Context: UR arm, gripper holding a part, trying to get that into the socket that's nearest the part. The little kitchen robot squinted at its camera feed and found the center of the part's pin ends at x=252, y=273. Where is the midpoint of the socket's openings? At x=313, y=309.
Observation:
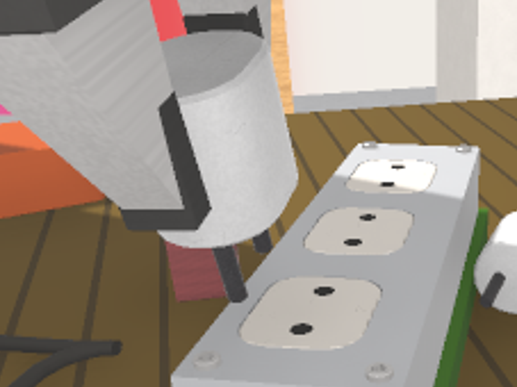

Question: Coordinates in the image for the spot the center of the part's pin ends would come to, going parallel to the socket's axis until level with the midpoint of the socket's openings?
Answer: x=256, y=305
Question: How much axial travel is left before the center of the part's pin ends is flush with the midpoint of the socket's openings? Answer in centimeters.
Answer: 0.83 cm
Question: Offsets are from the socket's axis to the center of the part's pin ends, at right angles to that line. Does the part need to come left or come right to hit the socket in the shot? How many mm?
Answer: Right, 12.8 mm
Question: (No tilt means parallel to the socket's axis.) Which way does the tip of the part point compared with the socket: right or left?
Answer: Right
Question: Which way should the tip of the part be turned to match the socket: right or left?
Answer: Left
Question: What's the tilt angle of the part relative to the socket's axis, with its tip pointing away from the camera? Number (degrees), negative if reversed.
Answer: +9
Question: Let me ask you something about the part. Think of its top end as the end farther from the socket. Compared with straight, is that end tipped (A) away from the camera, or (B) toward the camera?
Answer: B
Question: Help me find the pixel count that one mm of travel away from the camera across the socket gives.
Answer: 2.0
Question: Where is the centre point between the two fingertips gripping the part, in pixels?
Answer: x=212, y=162
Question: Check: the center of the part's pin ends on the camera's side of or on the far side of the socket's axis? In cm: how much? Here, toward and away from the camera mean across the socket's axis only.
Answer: 0.51 cm to the far side
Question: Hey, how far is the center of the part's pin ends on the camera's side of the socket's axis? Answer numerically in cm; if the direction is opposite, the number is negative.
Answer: -0.51
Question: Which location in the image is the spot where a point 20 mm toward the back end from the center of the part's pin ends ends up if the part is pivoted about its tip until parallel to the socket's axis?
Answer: x=240, y=189
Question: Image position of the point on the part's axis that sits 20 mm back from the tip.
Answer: x=229, y=196
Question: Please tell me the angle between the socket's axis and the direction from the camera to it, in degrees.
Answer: 63
